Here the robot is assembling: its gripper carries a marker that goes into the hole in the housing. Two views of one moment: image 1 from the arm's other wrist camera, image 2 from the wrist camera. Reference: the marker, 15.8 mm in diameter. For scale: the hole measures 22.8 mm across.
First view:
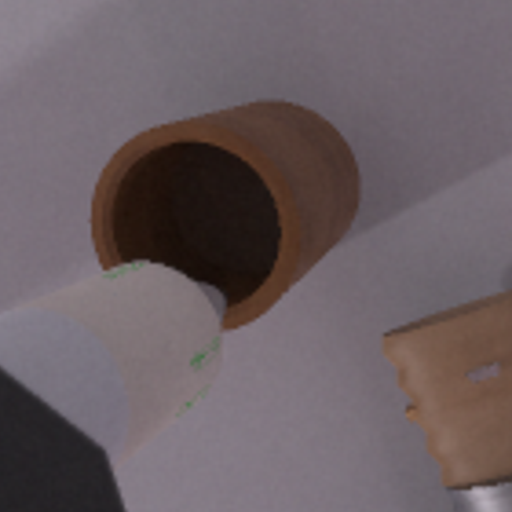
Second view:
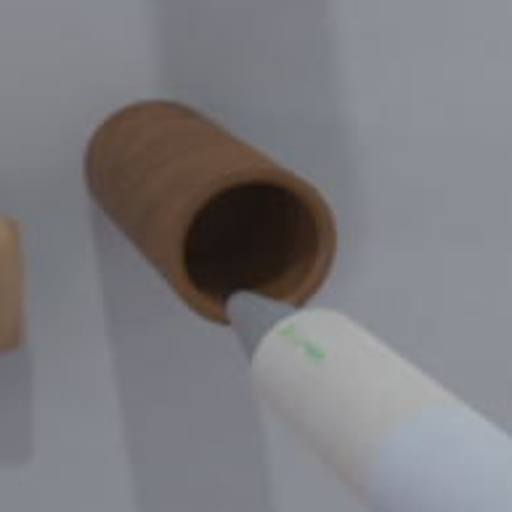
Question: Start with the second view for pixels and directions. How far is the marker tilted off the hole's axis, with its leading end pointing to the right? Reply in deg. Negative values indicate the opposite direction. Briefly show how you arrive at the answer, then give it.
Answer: Leading end at (223, 290)
50 mm back along its center line: (358, 407)
If it were straight, that would be at (345, 413)
The difference has a component of 13.2 px to the right
At about 8.17 px/mm, that's 13.2 / 8.17 = 1.6 mm
Its back end leans asin(1.6 / 50) = 2° that way, so its leading end points to the left
Answer: -2
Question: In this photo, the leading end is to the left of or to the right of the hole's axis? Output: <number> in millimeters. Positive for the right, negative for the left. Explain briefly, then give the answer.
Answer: Leading end at (223, 290), hole at (255, 249)
Gap along the axis ≈ 11.5 mm
Pushed straight in, it lands at (202, 269)
Its miss has a component of 55.8 px to the left
Scale that way ≈ 6.29 px/mm
Offset = 55.8 / 6.29 = 8.9 mm
Answer: -8.9
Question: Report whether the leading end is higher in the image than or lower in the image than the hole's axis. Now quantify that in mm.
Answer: lower, 1.5 mm
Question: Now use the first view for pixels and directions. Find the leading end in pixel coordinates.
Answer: (221, 294)
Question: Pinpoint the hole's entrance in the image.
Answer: (192, 226)
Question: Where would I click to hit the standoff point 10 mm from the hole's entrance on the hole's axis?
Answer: (175, 236)
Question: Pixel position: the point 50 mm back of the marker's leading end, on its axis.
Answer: (105, 363)
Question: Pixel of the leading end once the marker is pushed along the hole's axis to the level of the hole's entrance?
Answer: (239, 281)
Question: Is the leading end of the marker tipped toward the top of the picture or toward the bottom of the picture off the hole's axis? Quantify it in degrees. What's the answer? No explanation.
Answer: down, 1 degree
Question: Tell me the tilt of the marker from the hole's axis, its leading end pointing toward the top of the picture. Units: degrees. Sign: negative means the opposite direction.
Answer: -1
